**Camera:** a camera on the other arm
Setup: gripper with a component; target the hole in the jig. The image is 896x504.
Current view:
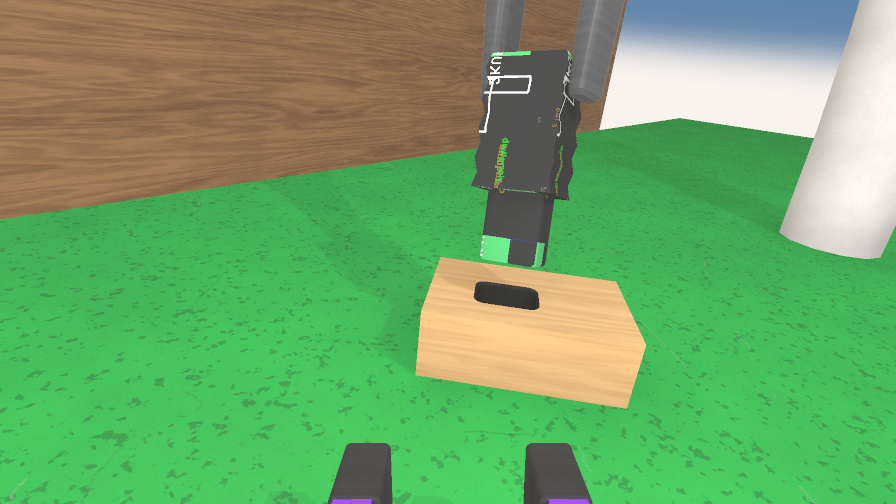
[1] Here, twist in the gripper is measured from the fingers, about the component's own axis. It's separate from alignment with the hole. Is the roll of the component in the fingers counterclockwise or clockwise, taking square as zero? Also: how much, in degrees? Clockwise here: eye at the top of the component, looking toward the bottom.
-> counterclockwise, 18°
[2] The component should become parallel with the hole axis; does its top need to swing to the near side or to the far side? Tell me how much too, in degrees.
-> near side, 18°
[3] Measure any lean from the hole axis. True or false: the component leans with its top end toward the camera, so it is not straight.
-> False
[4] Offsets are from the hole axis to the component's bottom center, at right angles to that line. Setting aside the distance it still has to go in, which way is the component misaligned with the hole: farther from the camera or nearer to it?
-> Nearer
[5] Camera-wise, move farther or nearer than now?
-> Farther
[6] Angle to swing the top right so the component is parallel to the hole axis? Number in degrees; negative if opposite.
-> 1
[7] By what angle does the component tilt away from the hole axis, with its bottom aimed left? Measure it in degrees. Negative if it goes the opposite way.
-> -1
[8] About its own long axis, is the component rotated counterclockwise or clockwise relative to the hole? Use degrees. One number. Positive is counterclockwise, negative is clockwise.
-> -22
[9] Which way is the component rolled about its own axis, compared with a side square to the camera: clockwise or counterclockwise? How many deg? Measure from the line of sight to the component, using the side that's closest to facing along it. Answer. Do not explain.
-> clockwise, 19°
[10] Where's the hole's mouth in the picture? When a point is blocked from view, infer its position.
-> (506, 294)
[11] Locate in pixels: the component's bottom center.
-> (512, 262)
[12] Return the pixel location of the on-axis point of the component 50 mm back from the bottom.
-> (531, 125)
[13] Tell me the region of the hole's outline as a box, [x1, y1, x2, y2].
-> [475, 281, 537, 309]
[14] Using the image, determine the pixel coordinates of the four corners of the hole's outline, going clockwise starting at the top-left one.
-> (478, 281), (535, 289), (537, 309), (475, 300)
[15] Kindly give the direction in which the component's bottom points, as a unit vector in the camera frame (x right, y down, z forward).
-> [-0.13, 0.99, 0.07]
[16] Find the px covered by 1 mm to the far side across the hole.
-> 1.2
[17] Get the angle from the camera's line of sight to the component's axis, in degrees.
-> 86°
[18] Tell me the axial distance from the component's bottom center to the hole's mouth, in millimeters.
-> 14.5 mm
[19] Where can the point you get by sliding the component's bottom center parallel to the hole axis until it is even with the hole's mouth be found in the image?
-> (506, 297)
